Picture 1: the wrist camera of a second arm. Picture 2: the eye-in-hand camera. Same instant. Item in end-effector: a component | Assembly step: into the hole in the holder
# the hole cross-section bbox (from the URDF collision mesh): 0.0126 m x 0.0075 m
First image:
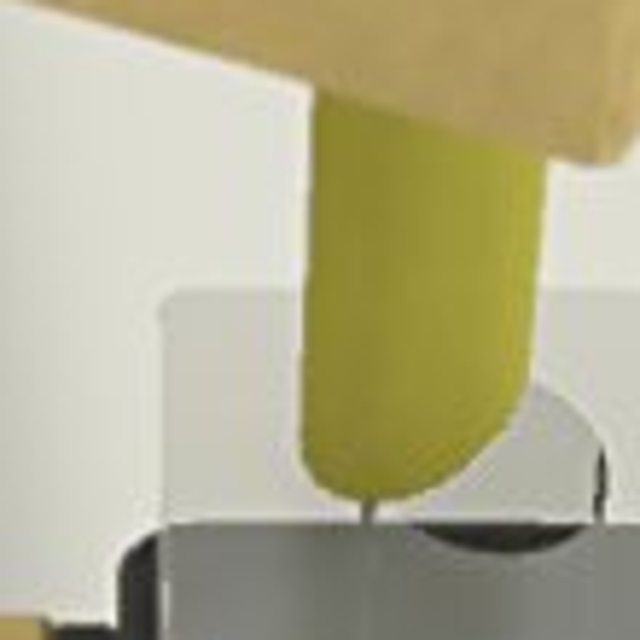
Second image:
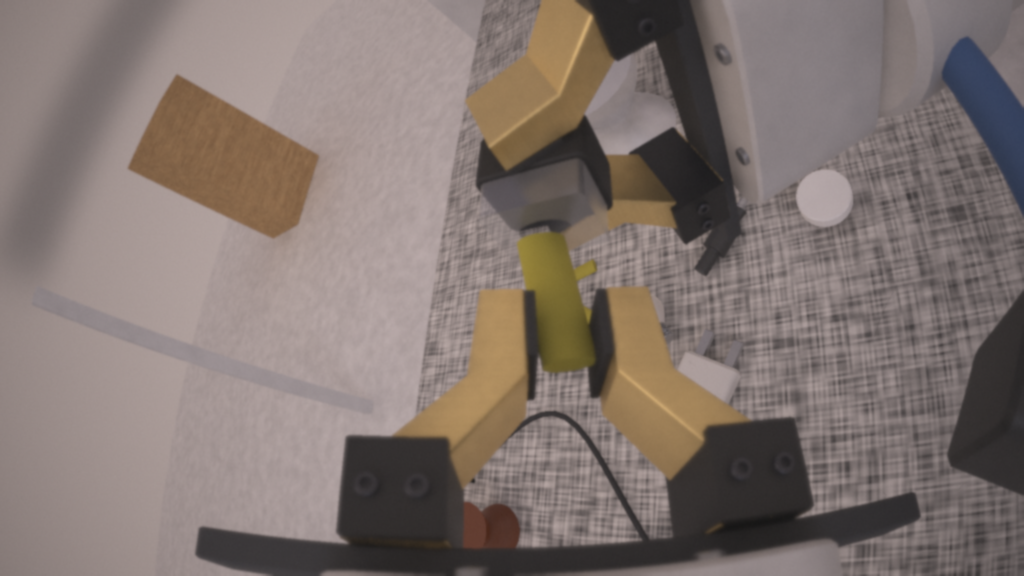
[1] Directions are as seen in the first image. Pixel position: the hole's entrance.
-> (485, 455)

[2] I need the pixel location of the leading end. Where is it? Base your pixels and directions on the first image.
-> (416, 392)

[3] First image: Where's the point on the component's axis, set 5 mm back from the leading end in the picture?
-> (425, 265)

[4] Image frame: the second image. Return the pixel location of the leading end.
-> (541, 241)

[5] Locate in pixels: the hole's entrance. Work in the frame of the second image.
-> (544, 230)

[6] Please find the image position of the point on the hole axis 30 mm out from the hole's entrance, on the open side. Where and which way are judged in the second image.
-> (541, 353)

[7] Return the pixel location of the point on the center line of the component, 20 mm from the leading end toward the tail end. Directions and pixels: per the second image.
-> (558, 314)

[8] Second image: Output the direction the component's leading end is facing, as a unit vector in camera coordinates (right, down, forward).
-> [-0.15, -0.82, 0.55]

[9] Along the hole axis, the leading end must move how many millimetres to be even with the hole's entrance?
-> 1.3 mm

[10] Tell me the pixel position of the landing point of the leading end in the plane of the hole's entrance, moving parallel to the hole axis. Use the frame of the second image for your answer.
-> (541, 236)

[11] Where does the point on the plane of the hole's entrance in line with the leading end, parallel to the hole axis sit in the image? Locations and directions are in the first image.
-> (414, 428)

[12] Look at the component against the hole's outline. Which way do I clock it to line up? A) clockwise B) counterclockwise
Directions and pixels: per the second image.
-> B

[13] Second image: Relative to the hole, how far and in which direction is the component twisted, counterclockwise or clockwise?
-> It's twisted 27° clockwise.

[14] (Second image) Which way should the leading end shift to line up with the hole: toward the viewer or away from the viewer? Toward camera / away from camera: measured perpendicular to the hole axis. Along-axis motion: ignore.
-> toward

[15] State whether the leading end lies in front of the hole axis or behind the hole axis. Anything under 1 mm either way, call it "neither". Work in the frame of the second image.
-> behind

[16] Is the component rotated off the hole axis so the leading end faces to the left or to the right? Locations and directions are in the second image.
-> left

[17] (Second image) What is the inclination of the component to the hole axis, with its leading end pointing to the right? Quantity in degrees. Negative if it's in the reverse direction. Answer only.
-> -12

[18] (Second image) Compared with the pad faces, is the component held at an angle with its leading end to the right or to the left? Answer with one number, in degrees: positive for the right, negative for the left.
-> -7

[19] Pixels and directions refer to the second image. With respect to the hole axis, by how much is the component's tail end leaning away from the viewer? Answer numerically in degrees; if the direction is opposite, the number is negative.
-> -5

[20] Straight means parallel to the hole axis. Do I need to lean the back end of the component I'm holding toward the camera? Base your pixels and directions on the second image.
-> No.
